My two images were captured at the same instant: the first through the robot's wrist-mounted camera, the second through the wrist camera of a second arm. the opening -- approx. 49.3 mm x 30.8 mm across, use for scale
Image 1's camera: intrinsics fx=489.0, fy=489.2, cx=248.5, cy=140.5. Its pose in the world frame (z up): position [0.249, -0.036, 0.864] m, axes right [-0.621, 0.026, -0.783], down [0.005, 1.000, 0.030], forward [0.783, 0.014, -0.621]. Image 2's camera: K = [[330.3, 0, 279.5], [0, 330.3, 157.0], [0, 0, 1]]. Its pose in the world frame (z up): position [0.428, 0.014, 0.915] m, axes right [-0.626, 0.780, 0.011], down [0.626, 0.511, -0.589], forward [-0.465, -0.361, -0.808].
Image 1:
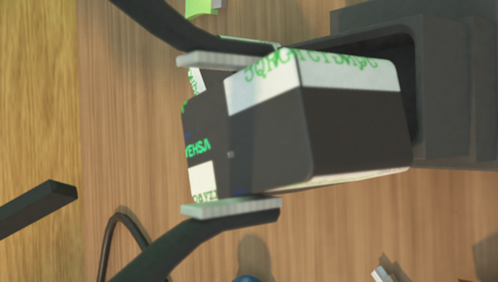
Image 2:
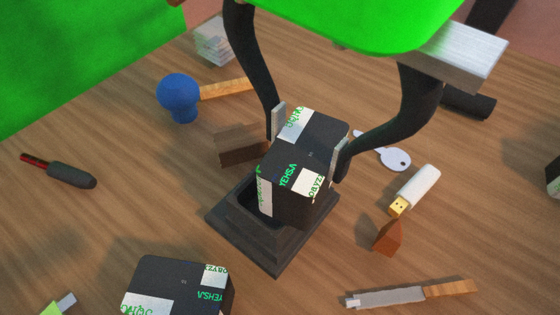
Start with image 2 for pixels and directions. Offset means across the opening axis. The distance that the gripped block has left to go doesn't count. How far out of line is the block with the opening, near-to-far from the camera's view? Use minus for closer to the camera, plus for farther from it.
-4.2 mm
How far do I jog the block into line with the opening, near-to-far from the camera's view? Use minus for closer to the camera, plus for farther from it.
+4.2 mm
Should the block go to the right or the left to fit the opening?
It should go to the left.
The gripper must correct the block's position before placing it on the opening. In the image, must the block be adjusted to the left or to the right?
To the left
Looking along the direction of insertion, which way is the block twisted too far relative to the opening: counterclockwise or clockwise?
counterclockwise
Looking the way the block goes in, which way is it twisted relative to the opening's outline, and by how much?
Counterclockwise, 12°
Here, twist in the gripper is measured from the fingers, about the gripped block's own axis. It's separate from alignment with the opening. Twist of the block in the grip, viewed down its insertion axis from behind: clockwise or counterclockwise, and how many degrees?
Counterclockwise 12°
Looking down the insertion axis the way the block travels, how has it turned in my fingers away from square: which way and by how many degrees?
Counterclockwise, 12 degrees
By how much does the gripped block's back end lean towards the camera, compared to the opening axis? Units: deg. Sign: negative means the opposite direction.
0
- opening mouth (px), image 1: [339, 95]
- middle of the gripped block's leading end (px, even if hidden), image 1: [335, 132]
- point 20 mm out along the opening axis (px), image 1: [290, 93]
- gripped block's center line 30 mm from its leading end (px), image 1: [255, 135]
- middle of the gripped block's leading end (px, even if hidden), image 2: [300, 186]
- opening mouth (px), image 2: [281, 183]
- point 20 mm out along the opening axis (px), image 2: [282, 163]
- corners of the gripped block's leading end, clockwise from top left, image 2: [295, 147], [339, 165], [306, 232], [257, 210]
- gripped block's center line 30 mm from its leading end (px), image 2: [304, 154]
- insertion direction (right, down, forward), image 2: [-0.01, 0.59, 0.81]
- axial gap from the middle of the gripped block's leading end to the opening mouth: 5.0 mm
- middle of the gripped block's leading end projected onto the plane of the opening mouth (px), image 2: [299, 191]
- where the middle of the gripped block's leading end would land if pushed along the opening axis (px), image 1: [346, 132]
